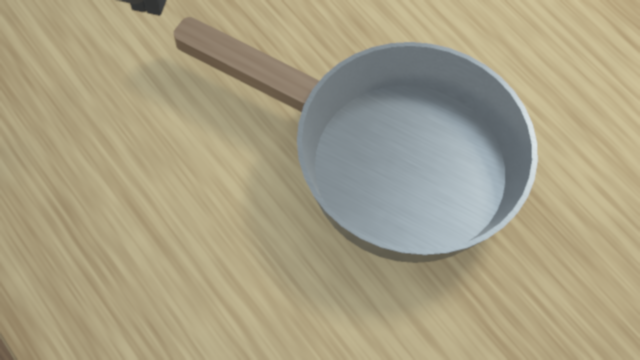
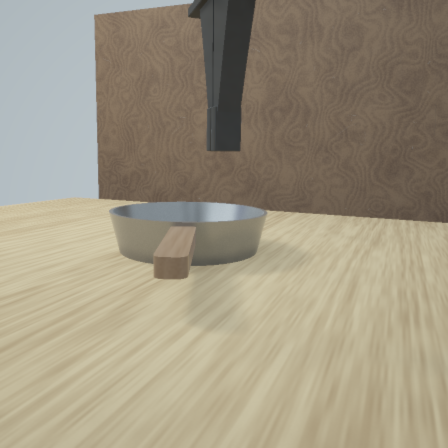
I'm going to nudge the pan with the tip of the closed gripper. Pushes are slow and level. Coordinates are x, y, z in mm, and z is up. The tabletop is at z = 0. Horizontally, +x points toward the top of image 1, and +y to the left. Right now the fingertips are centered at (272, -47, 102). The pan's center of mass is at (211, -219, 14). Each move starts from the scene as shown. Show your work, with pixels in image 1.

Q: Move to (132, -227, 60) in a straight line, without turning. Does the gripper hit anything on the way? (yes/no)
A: Path of the gripper's tip: (149, 3) to (430, 233)
Height above the table: 102 mm to 60 mm
Nothing is in the way.
Answer: no

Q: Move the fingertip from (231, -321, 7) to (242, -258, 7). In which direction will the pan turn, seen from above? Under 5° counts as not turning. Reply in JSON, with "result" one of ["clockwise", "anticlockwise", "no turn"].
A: Center of mass: (402, 155)
Path: (539, 137) to (453, 123)
Looking along the push, its line passes 38 mm right of the center of mass.
Pushing on the right turns it counterclockwise.
Answer: {"result": "anticlockwise"}

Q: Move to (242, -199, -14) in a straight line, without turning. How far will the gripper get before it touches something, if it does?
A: Path of the gripper's tip: (149, 3) to (370, 136)
Height above the table: 102 mm to -14 mm
After 108 mm, a finger hits the pan at (270, 71).
Answer: About 108 mm

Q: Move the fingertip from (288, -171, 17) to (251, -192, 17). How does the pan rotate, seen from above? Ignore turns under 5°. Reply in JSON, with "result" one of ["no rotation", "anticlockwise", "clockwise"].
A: Center of mass: (402, 155)
Path: (334, 61) to (364, 104)
Looking along the push, its line passes 2 mm right of the center of mass.
That leaves almost no lever to turn it.
Answer: {"result": "no rotation"}

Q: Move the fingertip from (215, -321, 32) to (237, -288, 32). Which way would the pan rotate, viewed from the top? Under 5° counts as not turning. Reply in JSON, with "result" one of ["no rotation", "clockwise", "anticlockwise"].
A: Center of mass: (402, 155)
Path: (550, 140) to (500, 112)
Looking along the push, its line passes 60 mm right of the center of mass.
Pushing on the right turns it counterclockwise.
Answer: {"result": "anticlockwise"}

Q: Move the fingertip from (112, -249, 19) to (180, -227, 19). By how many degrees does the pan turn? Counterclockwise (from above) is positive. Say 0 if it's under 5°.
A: Center of mass: (402, 155)
Path: (454, 285) to (417, 191)
Looking along the push, its line passes 1 mm left of the center of mass.
That leaves almost no lever to turn it.
Answer: 0
